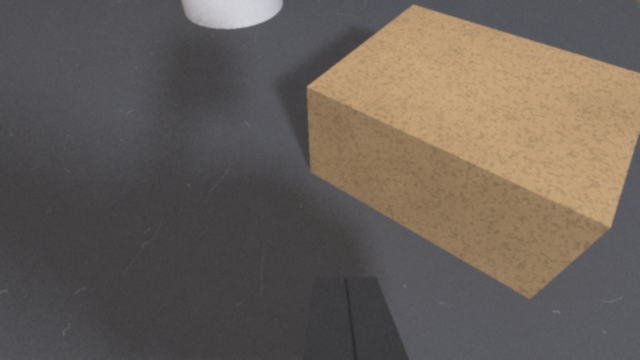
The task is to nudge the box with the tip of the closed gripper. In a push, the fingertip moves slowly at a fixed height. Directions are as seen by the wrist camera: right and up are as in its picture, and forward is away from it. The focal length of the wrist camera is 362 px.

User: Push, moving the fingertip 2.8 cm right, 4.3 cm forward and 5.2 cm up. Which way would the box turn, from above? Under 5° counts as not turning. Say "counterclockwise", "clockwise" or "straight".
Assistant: clockwise
